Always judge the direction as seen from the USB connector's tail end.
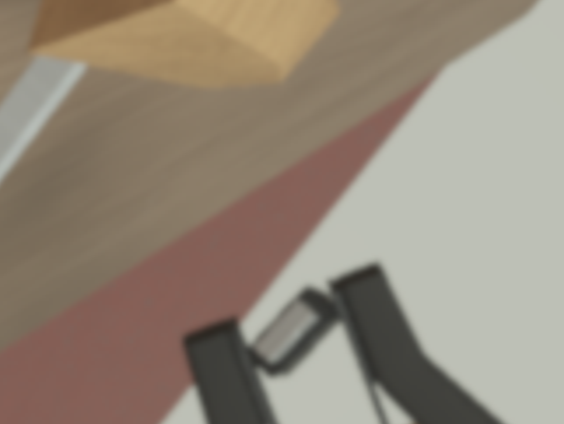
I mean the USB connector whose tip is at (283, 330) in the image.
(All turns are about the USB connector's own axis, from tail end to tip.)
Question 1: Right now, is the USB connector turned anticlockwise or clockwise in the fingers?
Clockwise
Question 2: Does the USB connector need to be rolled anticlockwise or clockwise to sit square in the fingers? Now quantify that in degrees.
Anticlockwise, 26°
